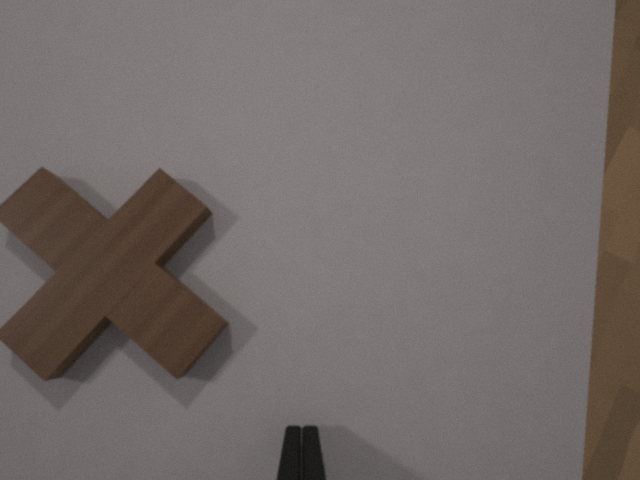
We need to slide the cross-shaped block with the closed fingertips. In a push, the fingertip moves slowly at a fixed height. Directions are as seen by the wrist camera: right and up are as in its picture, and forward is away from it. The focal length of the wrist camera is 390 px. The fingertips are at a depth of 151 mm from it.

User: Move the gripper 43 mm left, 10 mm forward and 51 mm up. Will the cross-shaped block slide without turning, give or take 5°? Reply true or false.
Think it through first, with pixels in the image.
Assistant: The push goes from [301, 436] to [198, 300].
In the image, it goes mostly up.
The center of mass is at [112, 269].
The push's line passes right of the center of mass.
Pushing up, right of the center of mass, turns it counterclockwise.
Answer: false

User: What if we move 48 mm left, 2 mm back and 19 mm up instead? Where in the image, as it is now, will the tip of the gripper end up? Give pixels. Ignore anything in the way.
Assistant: [176, 389]

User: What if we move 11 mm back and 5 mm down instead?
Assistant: [299, 465]
